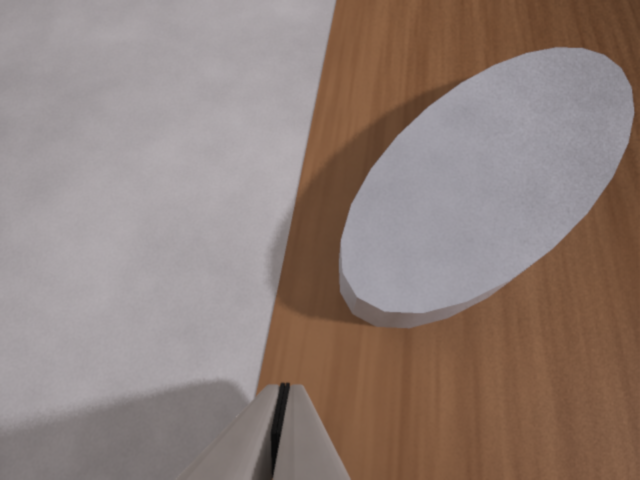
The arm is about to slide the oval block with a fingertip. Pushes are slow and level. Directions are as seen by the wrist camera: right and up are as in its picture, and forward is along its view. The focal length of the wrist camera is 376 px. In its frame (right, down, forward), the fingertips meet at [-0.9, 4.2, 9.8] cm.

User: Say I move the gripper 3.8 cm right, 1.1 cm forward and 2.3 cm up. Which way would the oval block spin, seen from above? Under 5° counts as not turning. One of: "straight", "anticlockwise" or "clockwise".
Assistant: straight
